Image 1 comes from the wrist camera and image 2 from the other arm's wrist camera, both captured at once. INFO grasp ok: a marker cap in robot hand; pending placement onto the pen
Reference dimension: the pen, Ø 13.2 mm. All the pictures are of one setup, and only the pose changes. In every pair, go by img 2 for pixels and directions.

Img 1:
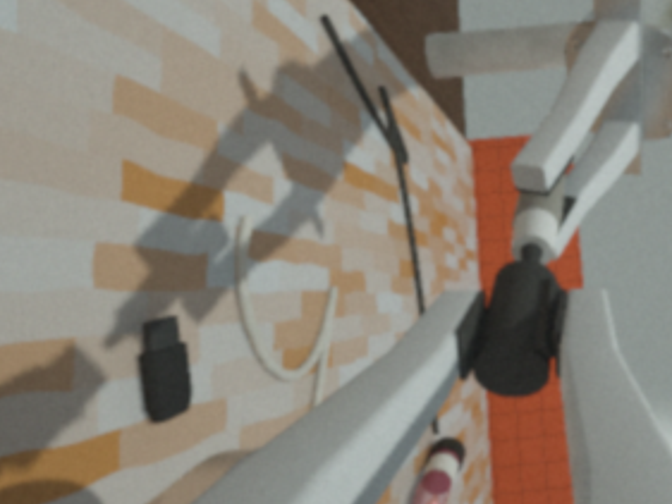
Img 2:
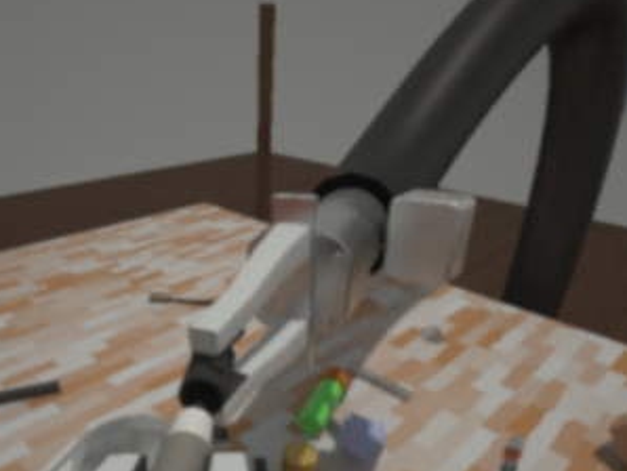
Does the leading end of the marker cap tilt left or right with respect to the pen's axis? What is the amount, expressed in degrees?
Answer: 0°

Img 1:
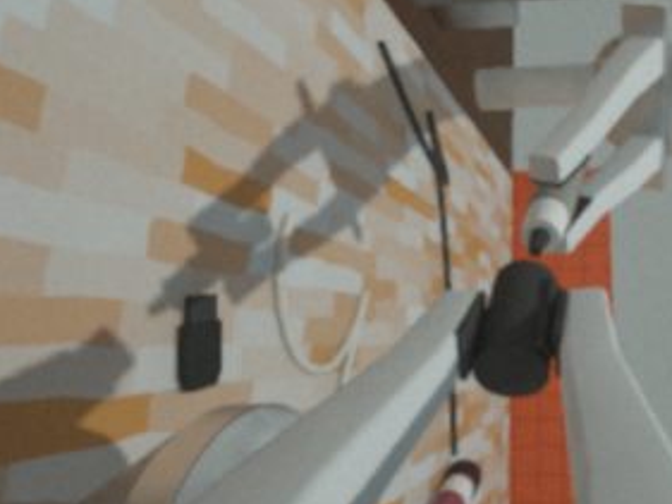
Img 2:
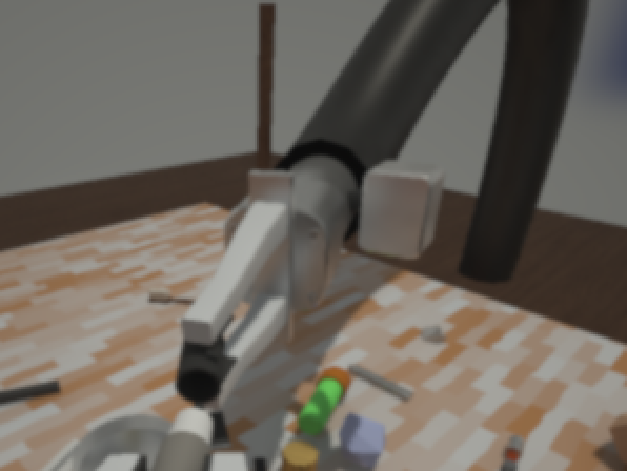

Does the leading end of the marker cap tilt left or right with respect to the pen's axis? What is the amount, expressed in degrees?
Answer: 7° right

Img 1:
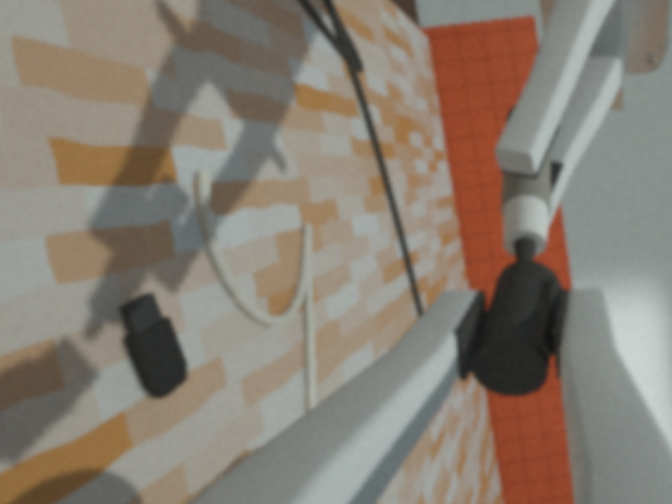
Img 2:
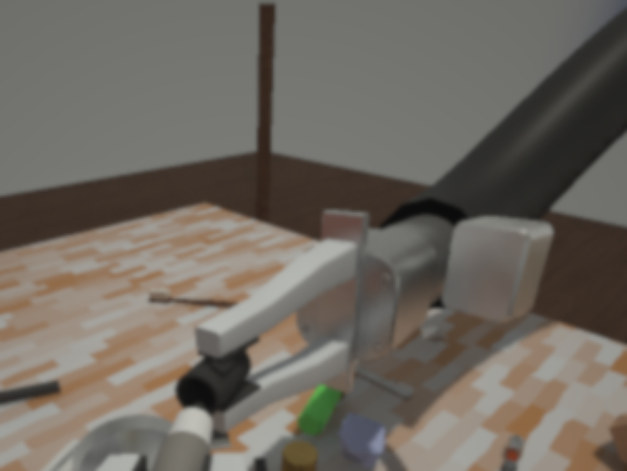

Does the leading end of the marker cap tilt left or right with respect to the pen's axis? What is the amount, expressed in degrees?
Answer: 18° left

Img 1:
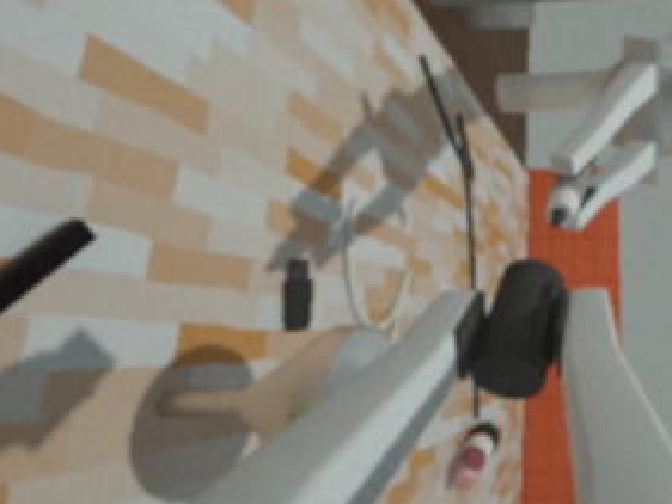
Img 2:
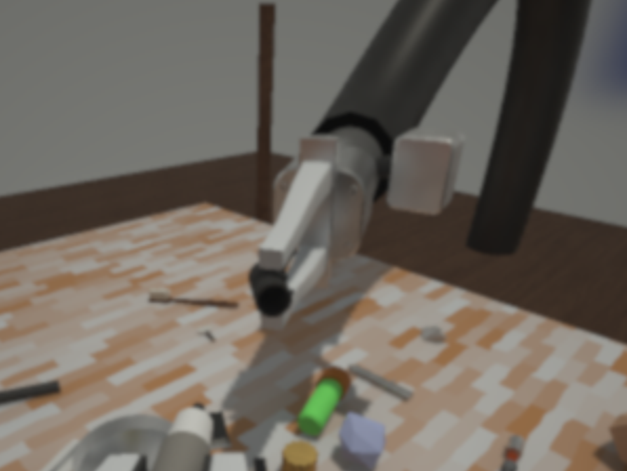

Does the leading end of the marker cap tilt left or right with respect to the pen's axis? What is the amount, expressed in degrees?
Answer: 10° right

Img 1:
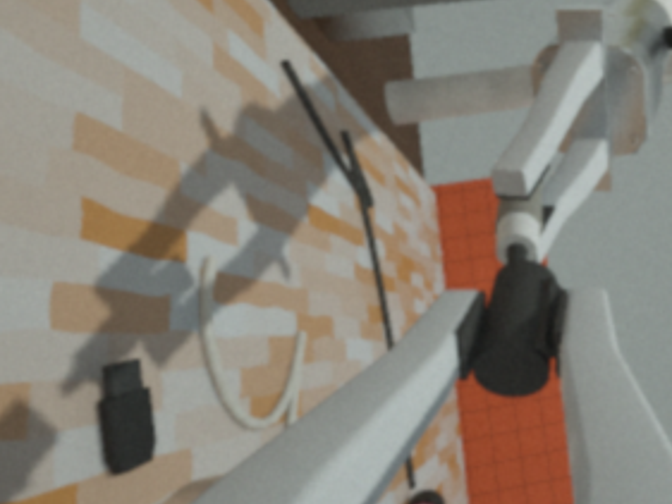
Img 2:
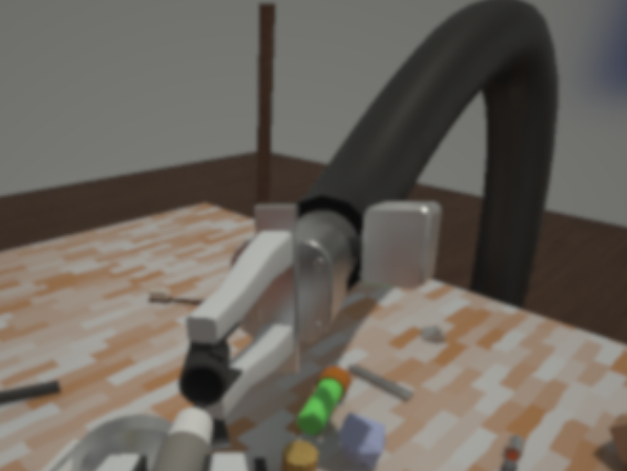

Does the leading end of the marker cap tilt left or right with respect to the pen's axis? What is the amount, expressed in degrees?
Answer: 3° right
